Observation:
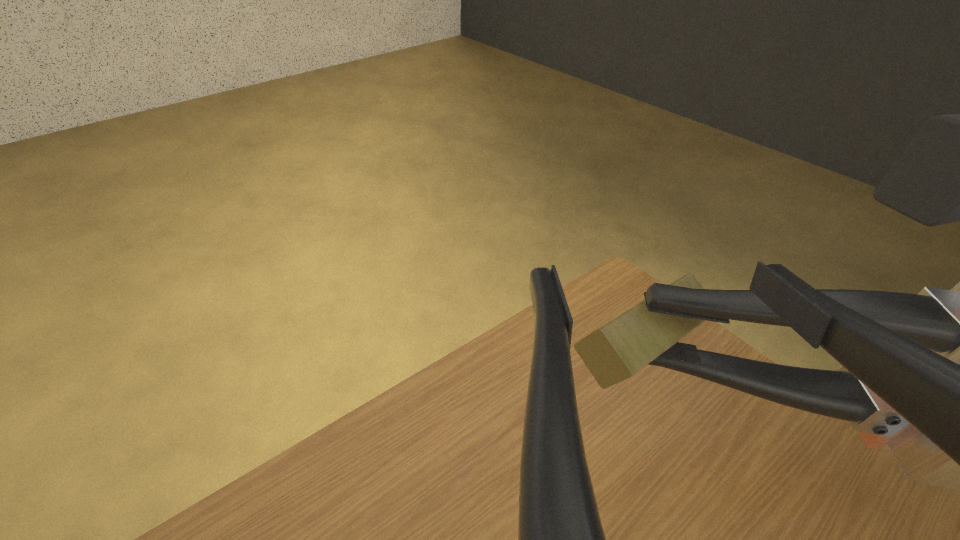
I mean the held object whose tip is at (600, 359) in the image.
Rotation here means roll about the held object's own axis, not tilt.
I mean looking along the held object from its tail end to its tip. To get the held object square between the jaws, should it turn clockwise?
yes
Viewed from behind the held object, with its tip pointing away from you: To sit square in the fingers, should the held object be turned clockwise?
yes
